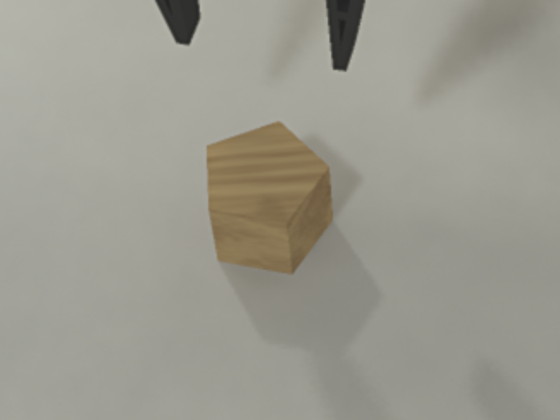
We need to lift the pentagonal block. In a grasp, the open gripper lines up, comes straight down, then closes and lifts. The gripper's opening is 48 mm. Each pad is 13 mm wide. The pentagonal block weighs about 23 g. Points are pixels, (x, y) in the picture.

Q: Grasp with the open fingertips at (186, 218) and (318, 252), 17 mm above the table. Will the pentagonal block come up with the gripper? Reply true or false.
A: true
